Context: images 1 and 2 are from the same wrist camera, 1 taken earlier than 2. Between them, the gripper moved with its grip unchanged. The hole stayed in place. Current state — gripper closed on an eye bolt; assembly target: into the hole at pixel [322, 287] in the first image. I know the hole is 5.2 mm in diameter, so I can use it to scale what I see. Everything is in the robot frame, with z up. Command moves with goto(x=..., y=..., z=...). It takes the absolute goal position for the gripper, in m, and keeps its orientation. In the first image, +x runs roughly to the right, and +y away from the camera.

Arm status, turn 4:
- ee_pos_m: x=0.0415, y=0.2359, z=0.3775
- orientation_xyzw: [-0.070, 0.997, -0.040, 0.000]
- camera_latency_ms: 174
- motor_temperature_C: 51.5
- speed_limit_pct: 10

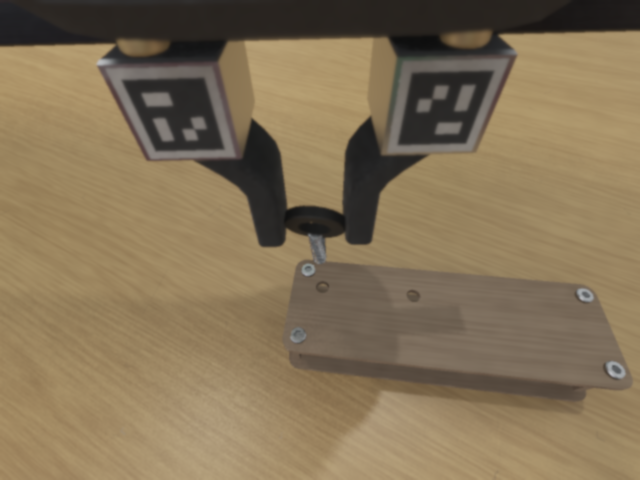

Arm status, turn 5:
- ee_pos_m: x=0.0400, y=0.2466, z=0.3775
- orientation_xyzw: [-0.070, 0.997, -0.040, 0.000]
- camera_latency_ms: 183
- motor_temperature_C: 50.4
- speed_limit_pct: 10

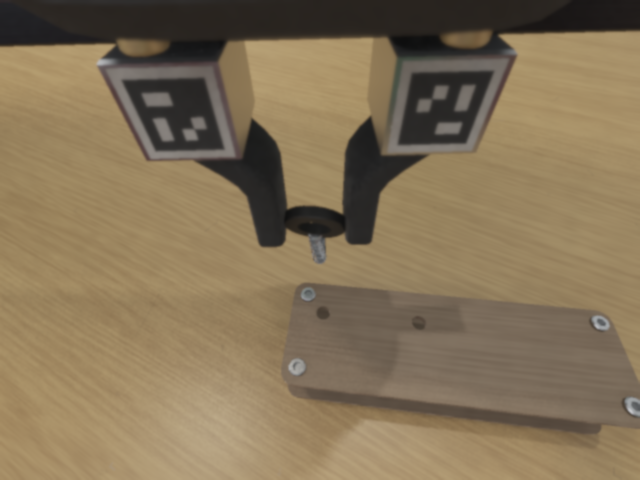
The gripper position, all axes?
x=0.0400, y=0.2466, z=0.3775
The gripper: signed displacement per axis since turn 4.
x=-0.0015, y=0.0107, z=0.0000
